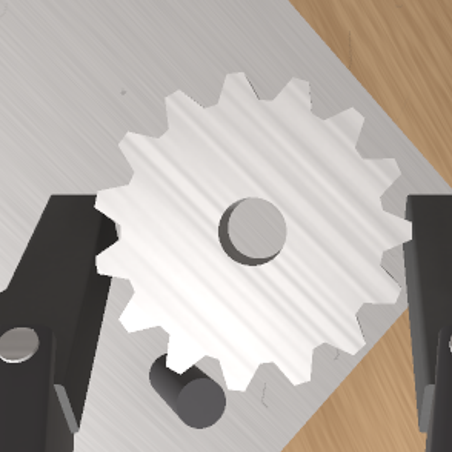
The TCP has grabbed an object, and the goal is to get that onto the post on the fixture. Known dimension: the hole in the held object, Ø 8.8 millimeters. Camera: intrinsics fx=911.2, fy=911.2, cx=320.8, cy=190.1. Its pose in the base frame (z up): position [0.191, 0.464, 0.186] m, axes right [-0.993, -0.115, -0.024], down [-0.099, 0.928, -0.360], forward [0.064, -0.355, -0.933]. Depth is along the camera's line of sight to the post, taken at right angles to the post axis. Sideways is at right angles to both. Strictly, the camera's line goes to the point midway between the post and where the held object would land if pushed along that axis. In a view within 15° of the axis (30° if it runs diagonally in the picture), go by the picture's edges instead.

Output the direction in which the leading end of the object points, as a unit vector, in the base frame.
[0.06, -0.36, -0.93]
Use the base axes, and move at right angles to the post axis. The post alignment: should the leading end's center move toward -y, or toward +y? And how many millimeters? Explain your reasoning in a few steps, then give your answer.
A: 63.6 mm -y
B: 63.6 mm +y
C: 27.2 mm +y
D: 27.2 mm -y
Move toward the bottom of the picture ≈ 26.8 mm, along [0.34, 0.93, -0.15]
Move away from the viewer ≈ 9.3 mm, along [-0.85, 0.24, -0.48]
y: 26.8 × 0.93 + 9.3 × 0.24 = 27.2 mm
=> C
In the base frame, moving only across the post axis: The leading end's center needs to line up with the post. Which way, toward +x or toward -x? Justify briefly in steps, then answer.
Move toward the bottom of the picture ≈ 26.8 mm, along [0.34, 0.93, -0.15]
Move away from the viewer ≈ 9.3 mm, along [-0.85, 0.24, -0.48]
x: 26.8 × 0.34 + 9.3 × -0.85 = 1.2 mm
=> +x
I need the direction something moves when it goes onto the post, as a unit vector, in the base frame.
[0.41, -0.29, -0.87]
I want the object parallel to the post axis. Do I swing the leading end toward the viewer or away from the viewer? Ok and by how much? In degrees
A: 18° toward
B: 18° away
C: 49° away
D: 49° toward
A
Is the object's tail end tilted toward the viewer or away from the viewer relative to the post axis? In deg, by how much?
Toward, 18°
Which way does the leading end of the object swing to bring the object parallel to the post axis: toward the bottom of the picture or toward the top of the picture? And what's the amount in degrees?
Down, 10°
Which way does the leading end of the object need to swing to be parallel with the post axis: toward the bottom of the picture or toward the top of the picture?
Down
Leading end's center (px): (259, 227)
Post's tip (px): (201, 403)
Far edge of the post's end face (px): (223, 413)
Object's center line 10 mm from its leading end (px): (253, 230)
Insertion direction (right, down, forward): [-0.35, 0.00, 0.94]
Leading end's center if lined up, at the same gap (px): (227, 428)
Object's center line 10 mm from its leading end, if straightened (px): (280, 230)
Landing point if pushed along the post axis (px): (229, 224)
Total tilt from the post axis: 20°
